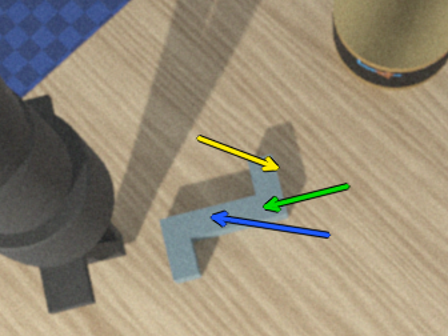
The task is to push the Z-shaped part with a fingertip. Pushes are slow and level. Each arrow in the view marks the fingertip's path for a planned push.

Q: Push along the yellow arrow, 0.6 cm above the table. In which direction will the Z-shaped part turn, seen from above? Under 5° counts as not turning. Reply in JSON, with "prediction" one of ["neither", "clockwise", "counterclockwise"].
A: {"prediction": "clockwise"}
